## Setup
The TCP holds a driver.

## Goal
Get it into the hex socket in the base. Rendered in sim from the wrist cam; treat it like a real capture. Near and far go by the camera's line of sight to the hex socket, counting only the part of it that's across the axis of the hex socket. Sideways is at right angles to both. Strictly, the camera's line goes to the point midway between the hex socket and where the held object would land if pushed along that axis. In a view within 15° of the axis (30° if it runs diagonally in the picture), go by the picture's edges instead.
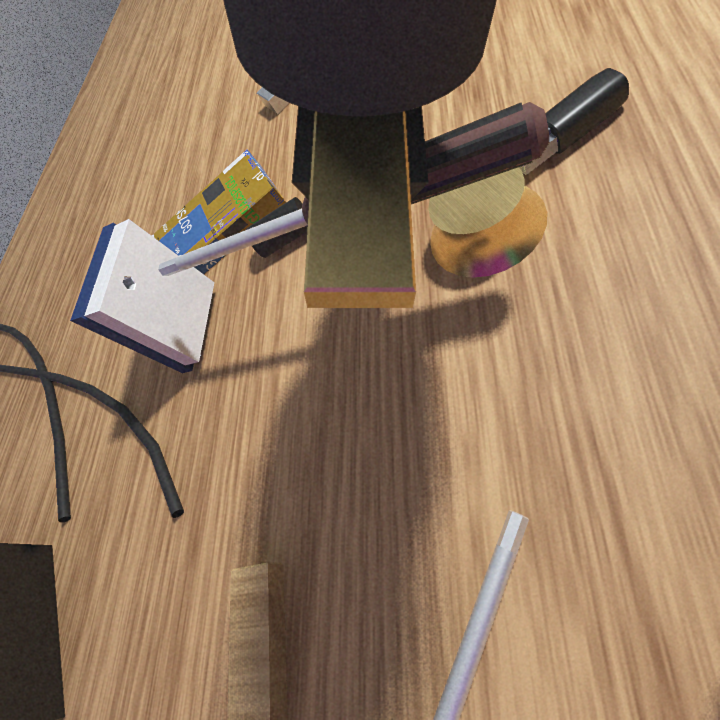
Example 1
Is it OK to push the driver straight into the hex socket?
Yes. It's lined up and straight, so push it straight in.

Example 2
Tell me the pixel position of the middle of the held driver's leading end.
[163, 270]

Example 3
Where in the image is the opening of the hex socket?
[129, 283]

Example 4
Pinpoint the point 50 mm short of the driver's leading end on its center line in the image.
[260, 233]

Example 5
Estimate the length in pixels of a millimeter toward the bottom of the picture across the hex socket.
2.5

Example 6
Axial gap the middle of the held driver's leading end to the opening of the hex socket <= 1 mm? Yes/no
No

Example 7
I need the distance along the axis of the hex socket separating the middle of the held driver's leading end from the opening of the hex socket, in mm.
20.6 mm

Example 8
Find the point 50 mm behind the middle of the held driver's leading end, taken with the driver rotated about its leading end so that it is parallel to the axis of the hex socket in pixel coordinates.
[260, 233]

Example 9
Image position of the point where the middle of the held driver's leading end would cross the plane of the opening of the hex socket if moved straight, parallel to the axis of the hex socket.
[129, 283]

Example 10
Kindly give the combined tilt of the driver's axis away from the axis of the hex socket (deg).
0°
